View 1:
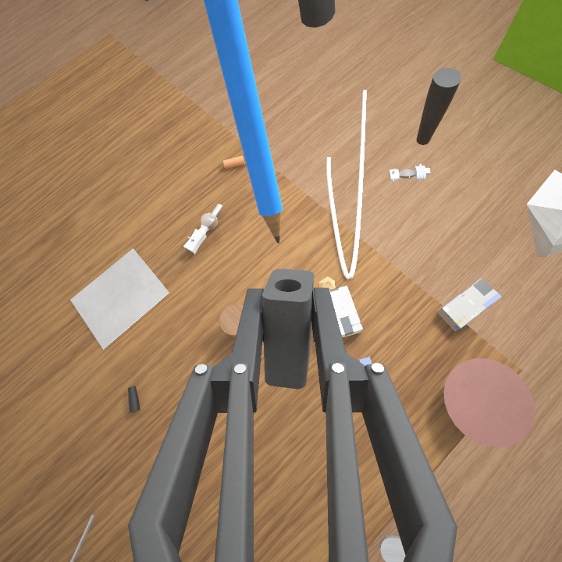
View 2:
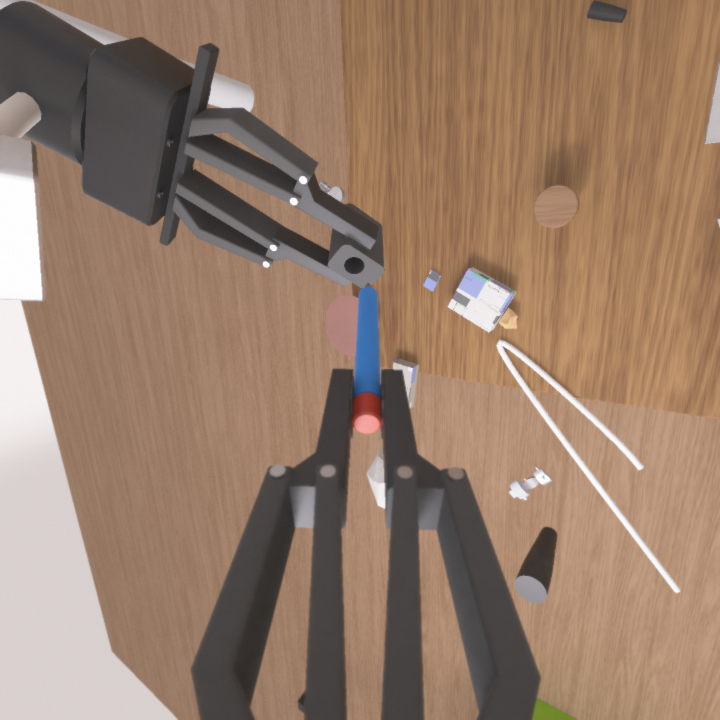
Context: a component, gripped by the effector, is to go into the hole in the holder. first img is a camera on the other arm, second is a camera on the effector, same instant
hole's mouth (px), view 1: [287, 285]
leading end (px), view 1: [278, 242]
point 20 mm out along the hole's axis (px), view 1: [288, 248]
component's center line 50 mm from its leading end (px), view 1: [253, 138]
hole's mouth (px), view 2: [354, 265]
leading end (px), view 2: [368, 283]
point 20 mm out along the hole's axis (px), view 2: [353, 284]
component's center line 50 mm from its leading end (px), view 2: [367, 321]
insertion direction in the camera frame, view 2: [0.01, -0.74, 0.67]
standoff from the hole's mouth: 20.2 mm
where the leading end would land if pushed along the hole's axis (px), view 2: [368, 265]
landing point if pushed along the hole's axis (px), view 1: [278, 278]
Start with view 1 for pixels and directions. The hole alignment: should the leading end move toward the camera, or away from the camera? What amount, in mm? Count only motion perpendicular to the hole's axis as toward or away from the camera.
toward, 8.1 mm
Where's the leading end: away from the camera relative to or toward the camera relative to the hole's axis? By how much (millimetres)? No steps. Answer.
away, 8.1 mm
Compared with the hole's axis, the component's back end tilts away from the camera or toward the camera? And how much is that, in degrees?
toward, 7 degrees
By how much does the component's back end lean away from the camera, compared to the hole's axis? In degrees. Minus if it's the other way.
-7
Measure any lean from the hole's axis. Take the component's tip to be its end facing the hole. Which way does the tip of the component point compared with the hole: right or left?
Right
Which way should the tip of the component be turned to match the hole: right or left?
Left
